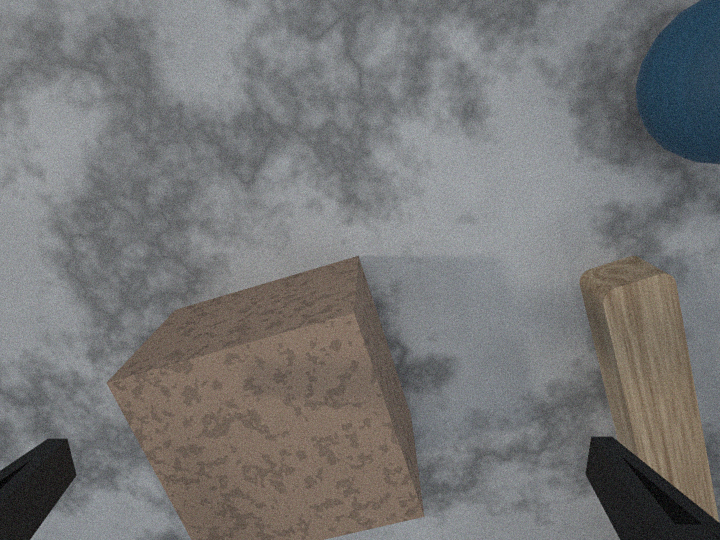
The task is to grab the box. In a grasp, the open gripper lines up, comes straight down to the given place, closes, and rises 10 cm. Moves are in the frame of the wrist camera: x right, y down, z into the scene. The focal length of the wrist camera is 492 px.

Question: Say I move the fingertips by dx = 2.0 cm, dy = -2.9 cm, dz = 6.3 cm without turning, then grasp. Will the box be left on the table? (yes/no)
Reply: yes

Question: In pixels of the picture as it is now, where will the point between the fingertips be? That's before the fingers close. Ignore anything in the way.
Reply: (397, 300)

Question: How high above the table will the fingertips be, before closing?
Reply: 1.6 cm

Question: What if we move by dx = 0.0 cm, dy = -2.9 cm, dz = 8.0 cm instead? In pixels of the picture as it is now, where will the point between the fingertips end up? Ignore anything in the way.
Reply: (342, 298)

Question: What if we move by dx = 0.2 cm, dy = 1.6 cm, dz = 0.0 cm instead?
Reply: (336, 532)

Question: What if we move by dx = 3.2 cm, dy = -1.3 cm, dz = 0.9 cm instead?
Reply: (470, 386)
